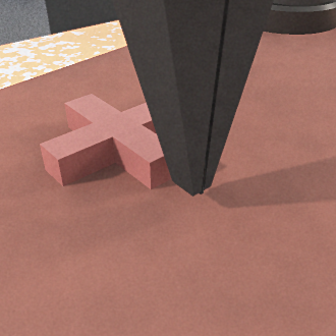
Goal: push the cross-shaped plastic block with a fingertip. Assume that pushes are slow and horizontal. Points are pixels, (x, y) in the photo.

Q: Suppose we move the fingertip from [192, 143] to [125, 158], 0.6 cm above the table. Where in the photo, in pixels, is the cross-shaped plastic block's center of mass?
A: [118, 136]

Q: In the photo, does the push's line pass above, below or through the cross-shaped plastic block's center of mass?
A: Below it

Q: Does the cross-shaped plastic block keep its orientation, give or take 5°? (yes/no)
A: no
